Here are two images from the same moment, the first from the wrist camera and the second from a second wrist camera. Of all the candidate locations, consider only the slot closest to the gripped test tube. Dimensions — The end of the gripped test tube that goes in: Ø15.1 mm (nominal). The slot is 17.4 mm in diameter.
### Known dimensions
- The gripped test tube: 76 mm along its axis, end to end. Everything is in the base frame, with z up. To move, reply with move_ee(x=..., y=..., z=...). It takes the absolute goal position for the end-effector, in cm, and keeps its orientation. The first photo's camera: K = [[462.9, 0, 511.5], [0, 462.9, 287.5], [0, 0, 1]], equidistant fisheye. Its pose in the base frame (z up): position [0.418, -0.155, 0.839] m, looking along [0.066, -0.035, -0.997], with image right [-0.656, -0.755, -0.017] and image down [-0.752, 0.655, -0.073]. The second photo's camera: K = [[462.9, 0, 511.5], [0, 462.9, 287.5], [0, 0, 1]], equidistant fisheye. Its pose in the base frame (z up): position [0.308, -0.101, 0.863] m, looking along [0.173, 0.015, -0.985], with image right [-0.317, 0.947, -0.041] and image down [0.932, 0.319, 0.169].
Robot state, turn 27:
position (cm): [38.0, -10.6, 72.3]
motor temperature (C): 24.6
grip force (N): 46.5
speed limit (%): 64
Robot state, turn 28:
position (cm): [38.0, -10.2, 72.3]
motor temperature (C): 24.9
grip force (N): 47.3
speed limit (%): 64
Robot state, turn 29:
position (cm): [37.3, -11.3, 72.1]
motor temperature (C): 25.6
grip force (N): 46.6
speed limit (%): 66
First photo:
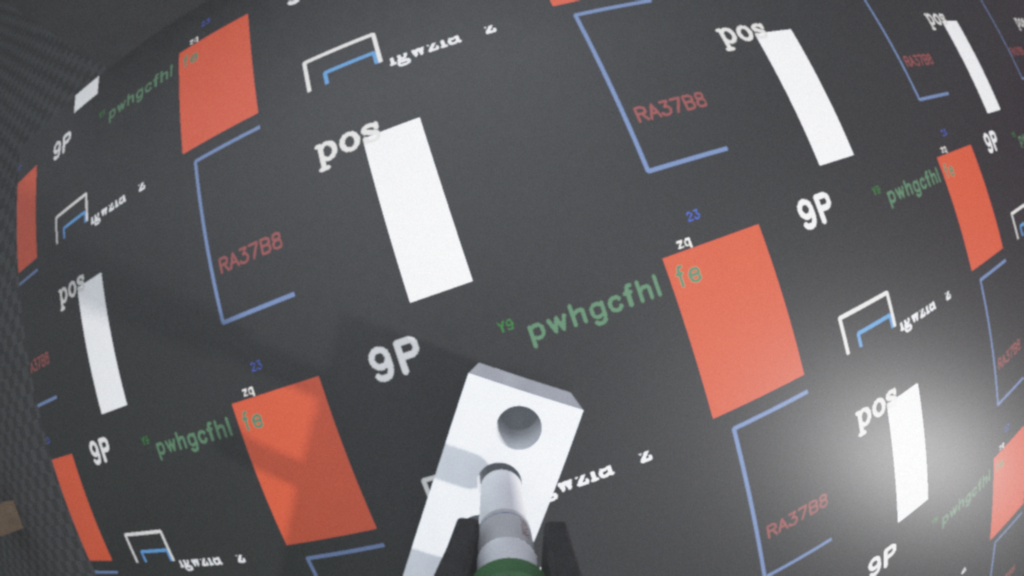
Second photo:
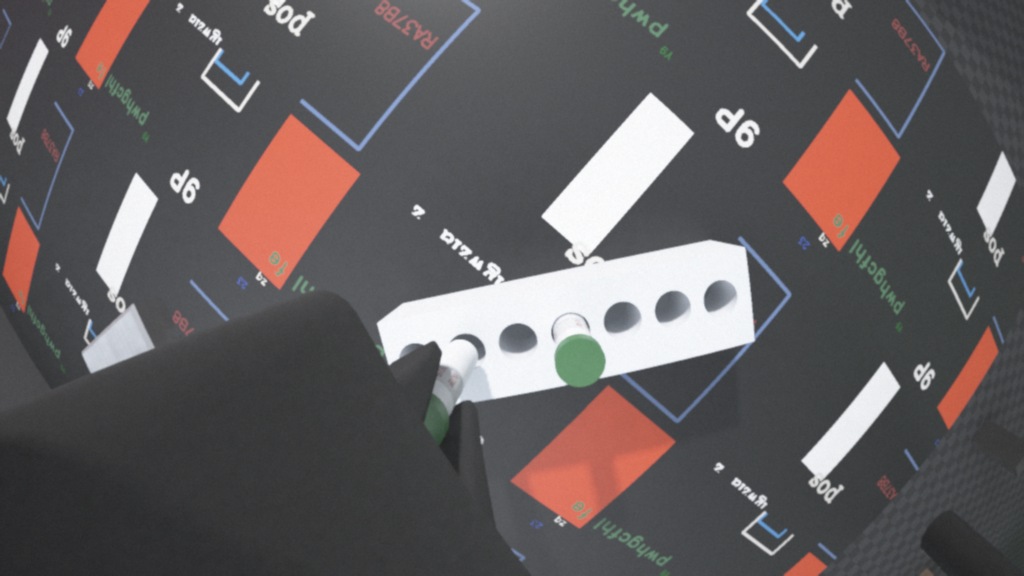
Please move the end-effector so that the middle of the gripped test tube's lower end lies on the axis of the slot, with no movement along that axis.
move_ee(x=37.3, y=-11.2, z=72.1)

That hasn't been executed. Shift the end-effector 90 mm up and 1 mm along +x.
move_ee(x=37.4, y=-11.3, z=81.1)
